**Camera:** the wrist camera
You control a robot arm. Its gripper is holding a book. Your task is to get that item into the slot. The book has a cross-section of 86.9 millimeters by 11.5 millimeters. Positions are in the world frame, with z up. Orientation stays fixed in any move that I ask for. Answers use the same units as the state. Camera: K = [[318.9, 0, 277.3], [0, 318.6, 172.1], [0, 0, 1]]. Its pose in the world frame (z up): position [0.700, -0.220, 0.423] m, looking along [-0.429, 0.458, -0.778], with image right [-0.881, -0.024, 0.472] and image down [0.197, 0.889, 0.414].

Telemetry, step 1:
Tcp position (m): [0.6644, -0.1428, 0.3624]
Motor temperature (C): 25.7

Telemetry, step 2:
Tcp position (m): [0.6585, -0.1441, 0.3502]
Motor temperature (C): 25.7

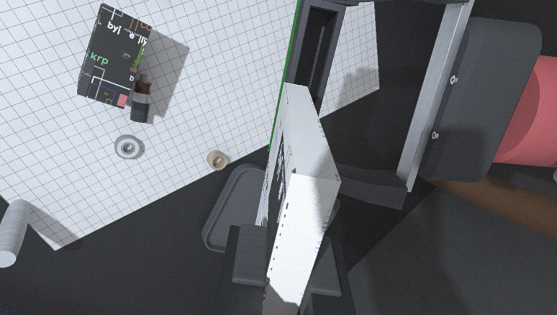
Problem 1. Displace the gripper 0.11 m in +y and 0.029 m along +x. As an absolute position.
[0.6875, -0.0341, 0.3502]
